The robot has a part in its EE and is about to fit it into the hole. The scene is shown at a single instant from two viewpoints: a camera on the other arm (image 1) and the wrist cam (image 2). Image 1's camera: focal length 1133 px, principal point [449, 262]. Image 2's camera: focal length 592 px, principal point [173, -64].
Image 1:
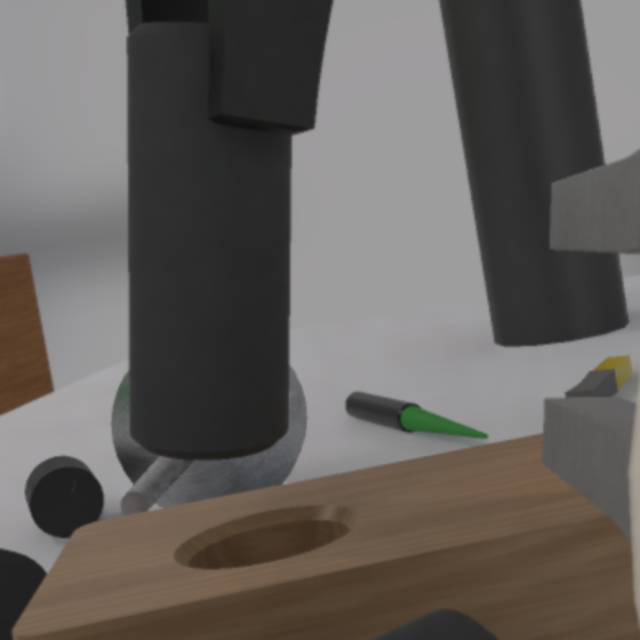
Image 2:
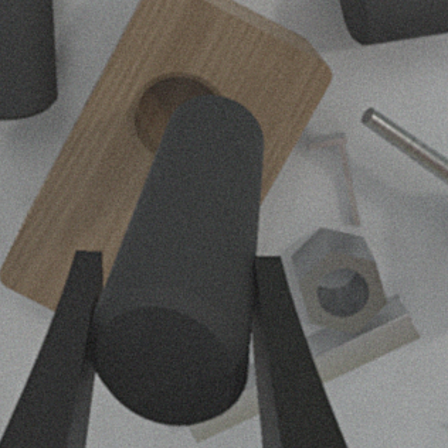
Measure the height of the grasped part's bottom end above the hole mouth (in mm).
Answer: 16 mm
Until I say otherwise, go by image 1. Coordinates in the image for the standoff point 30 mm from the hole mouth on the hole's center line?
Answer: [236, 353]
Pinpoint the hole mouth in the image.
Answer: [268, 534]
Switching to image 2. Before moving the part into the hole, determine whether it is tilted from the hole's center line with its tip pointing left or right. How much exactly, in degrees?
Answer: Right, 10 deg
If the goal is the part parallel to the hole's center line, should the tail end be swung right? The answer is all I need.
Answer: Yes
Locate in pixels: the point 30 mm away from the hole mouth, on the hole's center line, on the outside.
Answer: [177, 173]
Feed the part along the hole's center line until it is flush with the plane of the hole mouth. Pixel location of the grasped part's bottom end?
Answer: [212, 113]
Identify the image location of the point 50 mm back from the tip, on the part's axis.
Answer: [182, 281]
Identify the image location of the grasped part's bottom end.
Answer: [215, 136]
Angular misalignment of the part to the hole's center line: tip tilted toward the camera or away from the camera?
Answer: Toward
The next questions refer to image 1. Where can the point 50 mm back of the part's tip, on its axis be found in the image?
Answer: [210, 138]
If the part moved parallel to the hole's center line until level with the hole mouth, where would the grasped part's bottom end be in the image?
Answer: [226, 531]
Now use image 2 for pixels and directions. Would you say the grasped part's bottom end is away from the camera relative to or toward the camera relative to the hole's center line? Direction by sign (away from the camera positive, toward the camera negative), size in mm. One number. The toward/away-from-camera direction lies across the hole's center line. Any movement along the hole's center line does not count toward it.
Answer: -2
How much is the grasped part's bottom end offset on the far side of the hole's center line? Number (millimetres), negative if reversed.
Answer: -2
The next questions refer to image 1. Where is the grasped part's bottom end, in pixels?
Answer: [210, 440]
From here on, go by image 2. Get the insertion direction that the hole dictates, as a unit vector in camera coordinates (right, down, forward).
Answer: [0.02, -0.09, 1.00]
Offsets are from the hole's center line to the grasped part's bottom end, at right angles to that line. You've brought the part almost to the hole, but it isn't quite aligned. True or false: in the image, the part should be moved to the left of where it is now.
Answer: True
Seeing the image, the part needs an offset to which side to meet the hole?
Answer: The left
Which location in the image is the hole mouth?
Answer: [178, 122]
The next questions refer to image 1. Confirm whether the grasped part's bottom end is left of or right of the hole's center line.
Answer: Left
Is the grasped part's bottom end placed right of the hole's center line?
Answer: No
